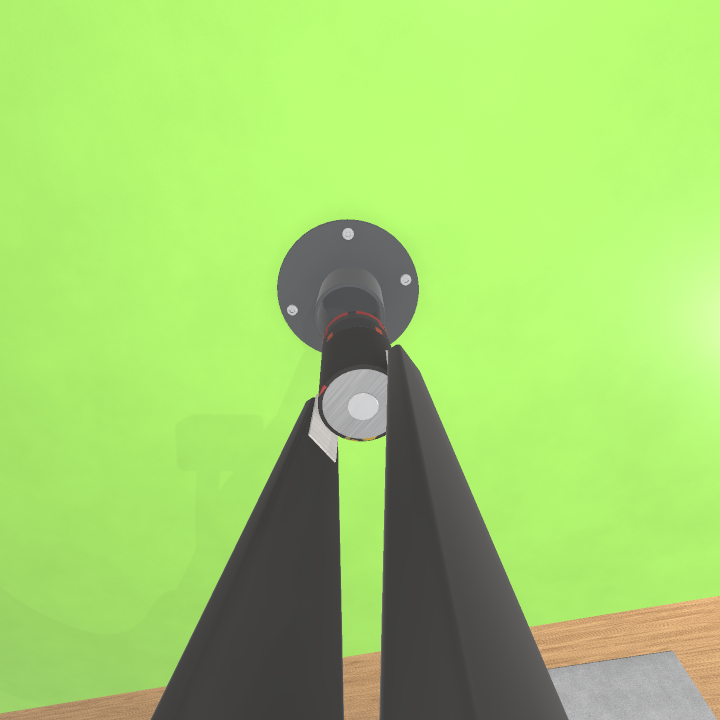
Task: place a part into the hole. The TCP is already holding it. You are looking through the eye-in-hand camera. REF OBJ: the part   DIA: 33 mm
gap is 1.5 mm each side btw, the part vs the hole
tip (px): (355, 342)
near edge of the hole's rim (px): (350, 286)
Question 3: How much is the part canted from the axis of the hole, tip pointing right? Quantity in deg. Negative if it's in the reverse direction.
-3
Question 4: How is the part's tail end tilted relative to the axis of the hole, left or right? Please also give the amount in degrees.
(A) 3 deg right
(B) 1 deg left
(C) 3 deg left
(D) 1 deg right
A
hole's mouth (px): (349, 318)
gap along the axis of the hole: 25 mm
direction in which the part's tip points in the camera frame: [-0.04, -0.43, 0.90]
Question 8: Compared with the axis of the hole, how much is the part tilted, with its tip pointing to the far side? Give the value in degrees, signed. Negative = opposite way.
+2
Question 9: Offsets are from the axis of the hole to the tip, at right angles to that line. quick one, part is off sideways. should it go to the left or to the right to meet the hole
to the left
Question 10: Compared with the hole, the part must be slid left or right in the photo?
Left
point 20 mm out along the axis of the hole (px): (348, 332)
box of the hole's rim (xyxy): [317, 286, 381, 347]
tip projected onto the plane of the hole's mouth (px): (355, 323)
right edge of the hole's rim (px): (381, 319)
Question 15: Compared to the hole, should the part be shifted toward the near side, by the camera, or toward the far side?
Toward the near side, 3 mm.
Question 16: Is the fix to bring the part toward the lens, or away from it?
Toward the lens, 3 mm.
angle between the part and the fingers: 4 deg
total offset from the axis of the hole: 5 mm
